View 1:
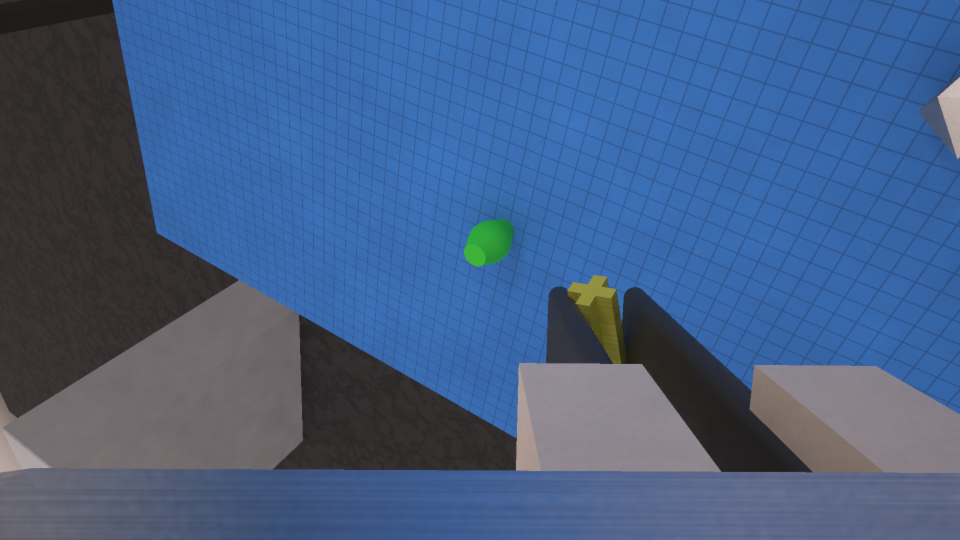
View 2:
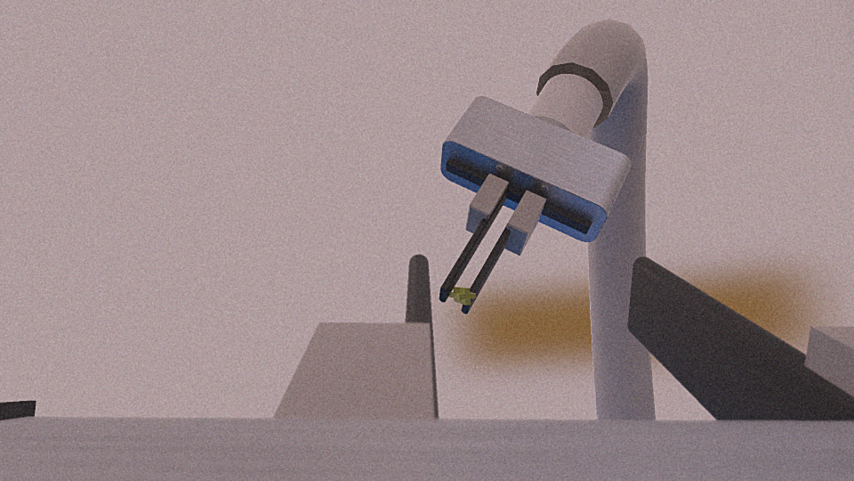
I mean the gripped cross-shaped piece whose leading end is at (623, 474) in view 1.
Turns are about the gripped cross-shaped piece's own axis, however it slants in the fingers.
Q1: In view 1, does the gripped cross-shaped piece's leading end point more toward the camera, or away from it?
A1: away
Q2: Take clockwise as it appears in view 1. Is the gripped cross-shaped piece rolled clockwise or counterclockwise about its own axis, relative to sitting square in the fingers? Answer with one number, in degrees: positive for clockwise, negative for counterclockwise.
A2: 31
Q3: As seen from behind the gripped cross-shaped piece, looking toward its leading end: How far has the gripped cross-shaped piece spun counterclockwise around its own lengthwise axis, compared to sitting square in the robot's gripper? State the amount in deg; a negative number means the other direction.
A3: -31
